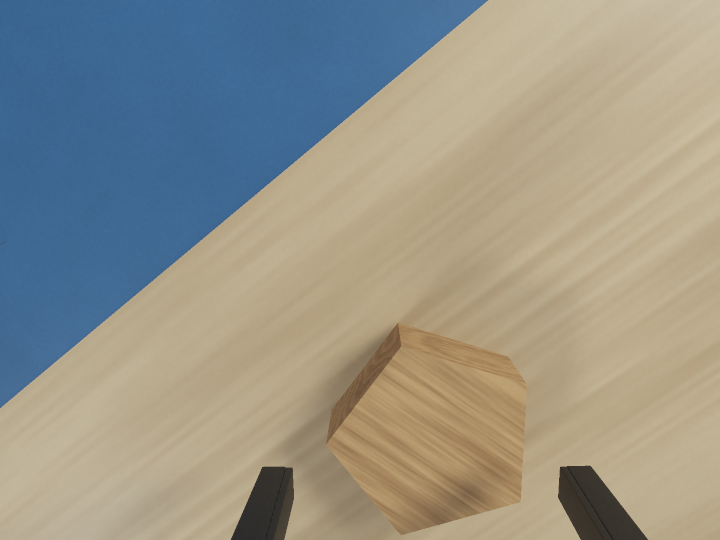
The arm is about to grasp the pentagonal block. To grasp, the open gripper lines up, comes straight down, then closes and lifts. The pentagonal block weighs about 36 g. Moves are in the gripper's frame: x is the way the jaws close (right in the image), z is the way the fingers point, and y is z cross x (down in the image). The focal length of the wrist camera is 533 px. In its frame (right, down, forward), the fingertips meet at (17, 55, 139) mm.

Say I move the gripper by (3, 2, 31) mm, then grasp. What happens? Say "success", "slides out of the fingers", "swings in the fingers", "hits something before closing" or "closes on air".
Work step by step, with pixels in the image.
Open fingertips: (317, 432) and (534, 430)
Their height above the table: 15 mm
Way in: clear.
The fingers overlap it by 8 mm from their tips.
Width at the pads: 59 mm
Once gripped, the pads press on it head-on.
Weight: about 36 g
Center of mass: (430, 426), 4 mm horizontally from the middle of where it's gripped
The pads can hold that.
Answer: success
